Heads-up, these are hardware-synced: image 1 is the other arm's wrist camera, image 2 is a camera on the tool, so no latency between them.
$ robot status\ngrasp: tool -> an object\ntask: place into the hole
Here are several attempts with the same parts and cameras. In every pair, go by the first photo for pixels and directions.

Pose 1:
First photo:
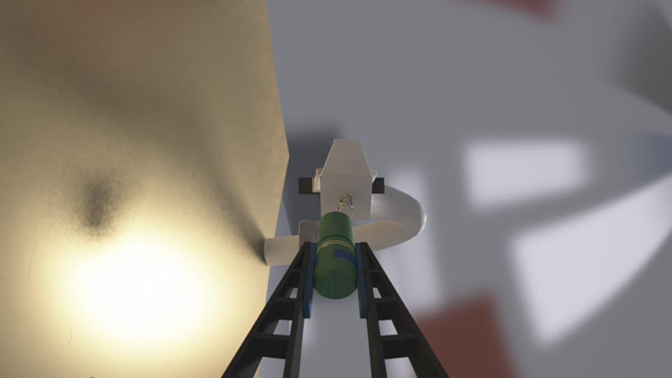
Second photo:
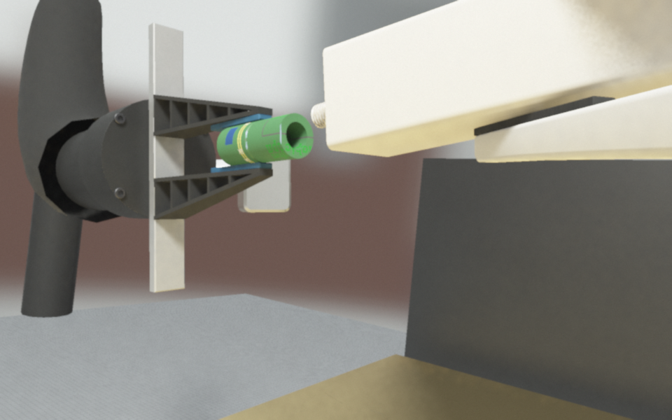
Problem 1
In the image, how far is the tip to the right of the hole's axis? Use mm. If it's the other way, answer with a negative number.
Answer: 5.1

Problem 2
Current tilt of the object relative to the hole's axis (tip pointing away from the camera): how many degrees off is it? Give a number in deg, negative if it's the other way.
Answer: 0

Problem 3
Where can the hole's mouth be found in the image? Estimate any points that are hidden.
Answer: x=335, y=225

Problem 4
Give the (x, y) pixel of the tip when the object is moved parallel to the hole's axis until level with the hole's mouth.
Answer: x=346, y=225

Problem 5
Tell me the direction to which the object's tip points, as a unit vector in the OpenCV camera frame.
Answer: [-0.05, 0.42, -0.91]

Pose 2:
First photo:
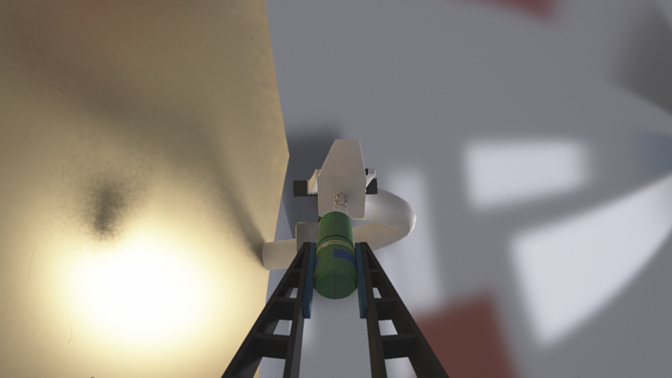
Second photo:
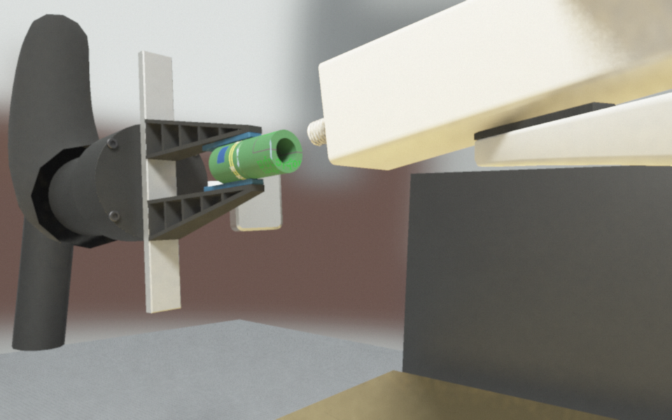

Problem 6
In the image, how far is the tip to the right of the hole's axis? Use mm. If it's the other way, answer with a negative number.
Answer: 2.2

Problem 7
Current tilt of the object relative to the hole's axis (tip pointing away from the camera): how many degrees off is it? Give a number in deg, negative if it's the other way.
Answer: 1

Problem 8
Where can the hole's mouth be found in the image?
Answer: x=335, y=225

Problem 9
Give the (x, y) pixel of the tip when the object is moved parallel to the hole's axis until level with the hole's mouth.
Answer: x=340, y=232

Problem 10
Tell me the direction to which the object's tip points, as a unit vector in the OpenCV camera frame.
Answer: [-0.08, 0.43, -0.90]

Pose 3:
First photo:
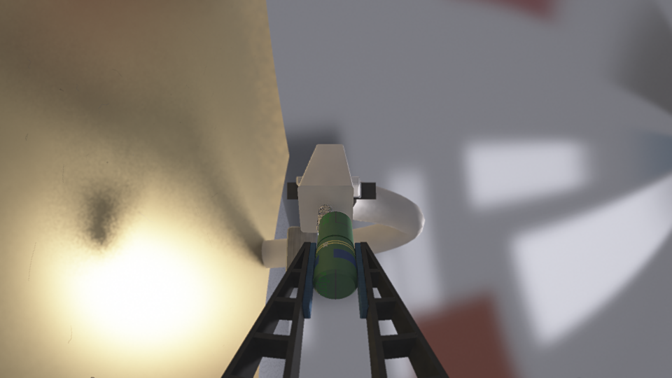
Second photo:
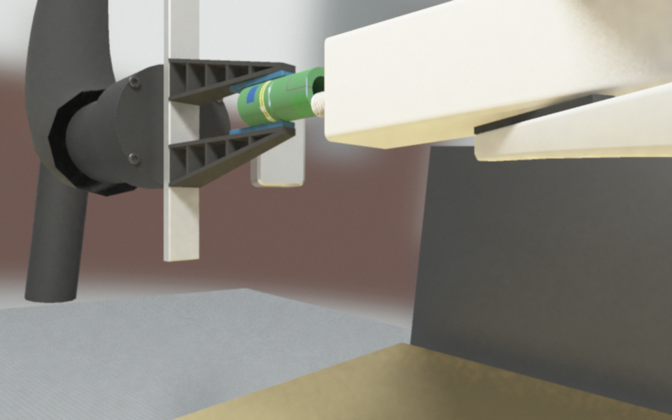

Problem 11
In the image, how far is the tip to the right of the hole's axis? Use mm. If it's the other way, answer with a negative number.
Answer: -5.1

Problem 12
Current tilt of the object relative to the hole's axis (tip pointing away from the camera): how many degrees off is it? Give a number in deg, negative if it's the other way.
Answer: 0

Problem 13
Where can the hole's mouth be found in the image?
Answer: x=335, y=225

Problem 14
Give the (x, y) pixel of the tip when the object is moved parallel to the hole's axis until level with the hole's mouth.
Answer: x=324, y=228

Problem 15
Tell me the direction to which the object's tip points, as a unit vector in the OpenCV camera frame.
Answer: [0.00, 0.41, -0.91]

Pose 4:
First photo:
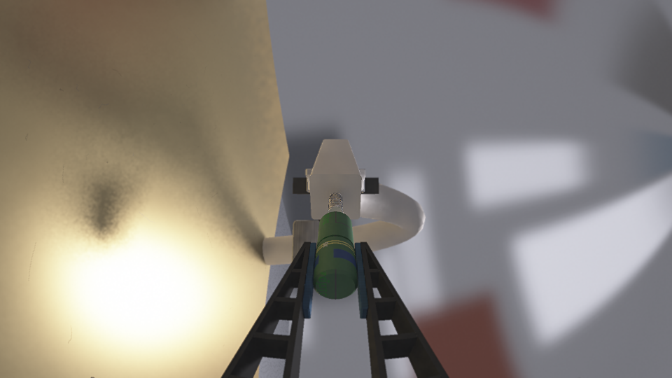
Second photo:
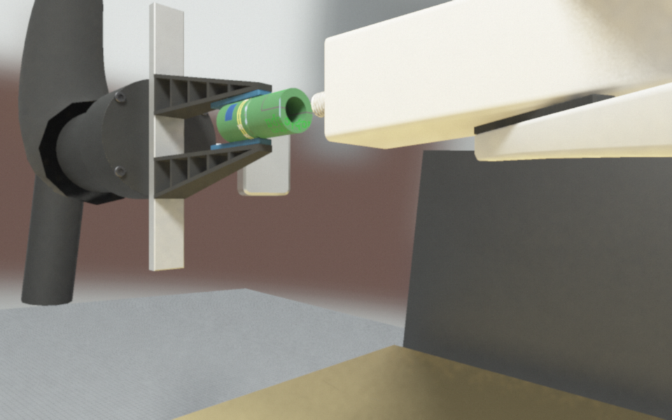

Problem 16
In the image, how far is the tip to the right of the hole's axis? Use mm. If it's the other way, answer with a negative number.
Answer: 0.0

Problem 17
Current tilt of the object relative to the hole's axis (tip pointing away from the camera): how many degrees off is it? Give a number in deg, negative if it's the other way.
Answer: 0

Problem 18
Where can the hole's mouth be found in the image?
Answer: x=335, y=225

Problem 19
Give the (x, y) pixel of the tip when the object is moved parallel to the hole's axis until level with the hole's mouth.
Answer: x=335, y=225

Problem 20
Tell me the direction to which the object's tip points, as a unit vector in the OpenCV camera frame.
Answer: [0.00, 0.41, -0.91]
